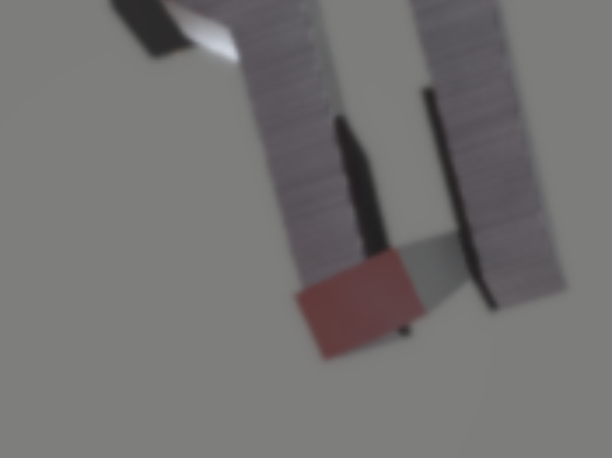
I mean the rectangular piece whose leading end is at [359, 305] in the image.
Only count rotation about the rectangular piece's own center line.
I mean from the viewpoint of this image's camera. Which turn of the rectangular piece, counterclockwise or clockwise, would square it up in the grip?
clockwise

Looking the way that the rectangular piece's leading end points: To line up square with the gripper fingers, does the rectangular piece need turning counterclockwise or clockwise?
counterclockwise

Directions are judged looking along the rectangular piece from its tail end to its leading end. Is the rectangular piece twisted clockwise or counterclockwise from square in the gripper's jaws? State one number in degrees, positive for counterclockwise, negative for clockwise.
-8

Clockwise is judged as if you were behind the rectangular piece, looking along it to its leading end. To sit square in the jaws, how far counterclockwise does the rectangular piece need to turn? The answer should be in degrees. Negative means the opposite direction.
8
